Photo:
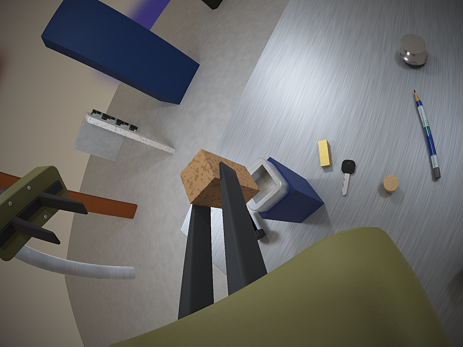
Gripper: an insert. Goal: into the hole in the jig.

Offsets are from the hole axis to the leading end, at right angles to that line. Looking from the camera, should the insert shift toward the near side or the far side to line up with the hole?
Far side
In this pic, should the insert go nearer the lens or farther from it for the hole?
Farther
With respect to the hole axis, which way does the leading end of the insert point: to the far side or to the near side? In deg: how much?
2 deg to the near side
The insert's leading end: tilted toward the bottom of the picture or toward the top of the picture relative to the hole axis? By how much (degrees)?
1 deg up
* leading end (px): (241, 188)
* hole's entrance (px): (259, 184)
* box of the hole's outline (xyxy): [243, 164, 277, 204]
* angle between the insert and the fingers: 65 deg
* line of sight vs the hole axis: 34 deg
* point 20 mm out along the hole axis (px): (248, 179)
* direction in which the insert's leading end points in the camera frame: [0.65, 0.22, 0.73]
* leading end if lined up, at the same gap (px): (233, 174)
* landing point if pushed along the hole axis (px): (267, 196)
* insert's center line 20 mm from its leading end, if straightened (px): (226, 183)
